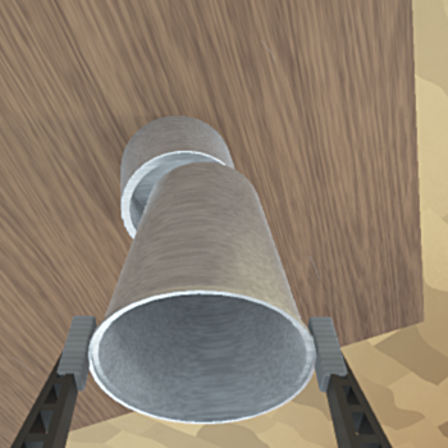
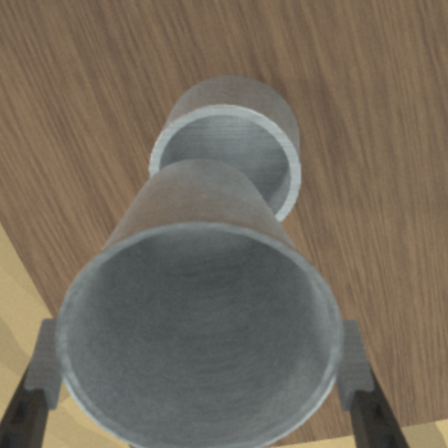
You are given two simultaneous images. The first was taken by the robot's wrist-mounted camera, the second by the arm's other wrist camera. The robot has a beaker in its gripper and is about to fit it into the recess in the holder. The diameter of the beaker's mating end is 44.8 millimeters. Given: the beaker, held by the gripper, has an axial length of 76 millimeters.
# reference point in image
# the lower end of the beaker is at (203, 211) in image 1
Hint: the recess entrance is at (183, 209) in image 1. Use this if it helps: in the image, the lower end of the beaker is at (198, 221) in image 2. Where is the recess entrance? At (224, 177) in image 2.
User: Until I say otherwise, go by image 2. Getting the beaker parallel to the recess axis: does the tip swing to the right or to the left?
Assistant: Right

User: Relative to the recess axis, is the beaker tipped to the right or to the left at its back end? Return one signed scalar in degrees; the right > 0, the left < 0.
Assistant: 6
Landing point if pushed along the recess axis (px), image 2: (204, 199)

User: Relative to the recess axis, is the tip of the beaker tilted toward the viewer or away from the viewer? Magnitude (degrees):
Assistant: 7° away
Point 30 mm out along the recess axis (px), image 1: (190, 250)

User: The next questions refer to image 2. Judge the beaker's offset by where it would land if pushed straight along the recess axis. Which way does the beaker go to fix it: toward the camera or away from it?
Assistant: Toward the camera, 10.2 mm.
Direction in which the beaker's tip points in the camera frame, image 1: [0.01, -0.75, 0.66]

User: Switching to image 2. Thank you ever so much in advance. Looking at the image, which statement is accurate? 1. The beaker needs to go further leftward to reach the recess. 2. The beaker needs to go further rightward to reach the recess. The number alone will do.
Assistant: 2
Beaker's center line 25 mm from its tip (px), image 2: (199, 255)
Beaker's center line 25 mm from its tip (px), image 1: (203, 253)
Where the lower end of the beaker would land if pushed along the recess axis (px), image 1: (199, 190)
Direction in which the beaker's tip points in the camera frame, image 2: [0.00, -0.53, 0.85]

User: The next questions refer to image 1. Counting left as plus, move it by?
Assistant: 8.2 mm

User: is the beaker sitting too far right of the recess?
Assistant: yes
